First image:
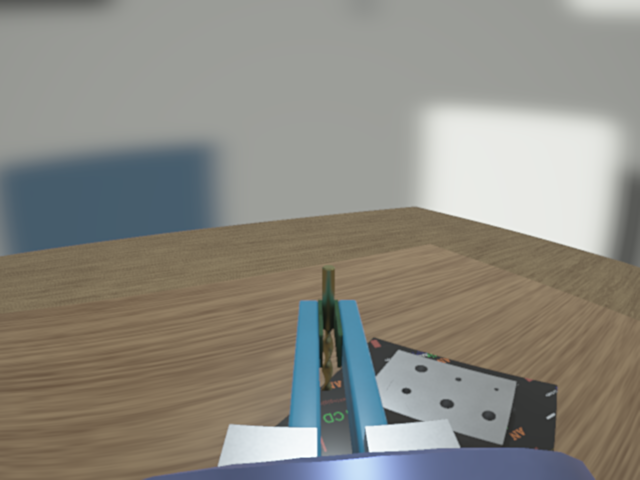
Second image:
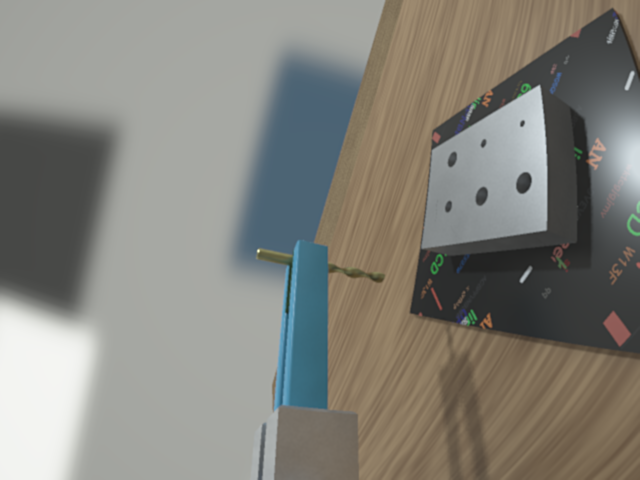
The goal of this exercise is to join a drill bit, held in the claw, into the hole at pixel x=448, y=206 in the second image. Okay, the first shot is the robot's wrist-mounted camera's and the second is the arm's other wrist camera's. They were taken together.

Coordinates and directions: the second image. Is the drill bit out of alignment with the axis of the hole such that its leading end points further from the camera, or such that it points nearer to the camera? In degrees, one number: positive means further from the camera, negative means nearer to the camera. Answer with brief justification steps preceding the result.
If it were straight, the drill bit would be seen about 66° from end-on
It's seen about 66° from end-on
Its tail end leans 66 - 66 = 0°
Answer: 0
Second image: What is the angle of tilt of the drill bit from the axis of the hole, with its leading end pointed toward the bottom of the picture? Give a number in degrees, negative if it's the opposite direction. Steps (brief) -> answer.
Leading end at (383, 278)
50 mm back along its center line: (270, 256)
If it were straight, that would be at (270, 255)
The difference has a component of 0.7 px toward the bottom of the picture
At about 2.45 px/mm, that's 0.7 / 2.45 = 0.3 mm
Its tail end leans asin(0.3 / 50) = 0° that way
Answer: 0
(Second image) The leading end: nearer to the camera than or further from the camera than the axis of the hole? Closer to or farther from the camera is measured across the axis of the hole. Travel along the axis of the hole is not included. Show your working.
The second image: leading end at (383, 278), hole at (448, 206)
The first image: leading end at (326, 389), hole at (406, 390)
Let g be the gap along the axis, d the offset away from the second image's camera, and s the offset downward in the second image
s ≈ 35.9 mm
In the second image it looks 17.6 mm out along the axis: 0.85 g + 0.53 d - 0.08 s = 17.6
In the first image it looks -32.9 mm across the axis (right is positive): -0.89 d - 0.46 s = -32.9
Solving: g = 12.6 mm, d = 18.4 mm
Answer: further
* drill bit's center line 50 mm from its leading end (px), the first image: (328, 281)
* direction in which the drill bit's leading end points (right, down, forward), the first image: [0.01, 0.96, 0.27]
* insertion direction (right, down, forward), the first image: [0.00, 0.96, 0.26]
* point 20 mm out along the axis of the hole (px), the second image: (406, 193)
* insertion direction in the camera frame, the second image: [0.96, 0.21, 0.20]
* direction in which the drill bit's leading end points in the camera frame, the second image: [0.96, 0.21, 0.20]
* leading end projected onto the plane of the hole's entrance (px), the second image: (408, 283)
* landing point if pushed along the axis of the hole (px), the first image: (326, 410)
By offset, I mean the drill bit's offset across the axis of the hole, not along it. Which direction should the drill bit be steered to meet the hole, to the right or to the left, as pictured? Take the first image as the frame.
It should be steered to the right.
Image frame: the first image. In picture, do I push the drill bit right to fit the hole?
Yes
